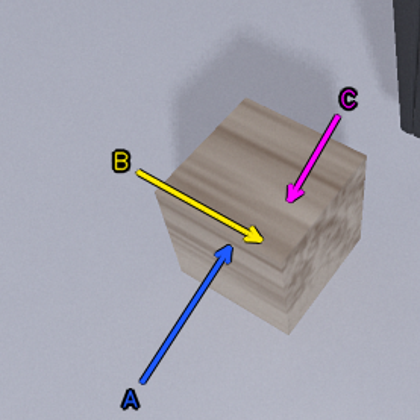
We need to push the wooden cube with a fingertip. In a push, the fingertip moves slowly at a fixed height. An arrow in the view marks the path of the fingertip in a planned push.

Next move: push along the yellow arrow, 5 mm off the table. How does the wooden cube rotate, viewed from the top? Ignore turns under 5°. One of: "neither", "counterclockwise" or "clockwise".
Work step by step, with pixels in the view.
The push goes from [138, 172] to [259, 239].
In the view, it goes mostly right.
The center of mass is at [267, 217]. Projected to the push's height, it's at [270, 246].
The push's line passes through the center of mass.
Pushing right, through the center of mass, slides it with almost no turn.
Answer: neither
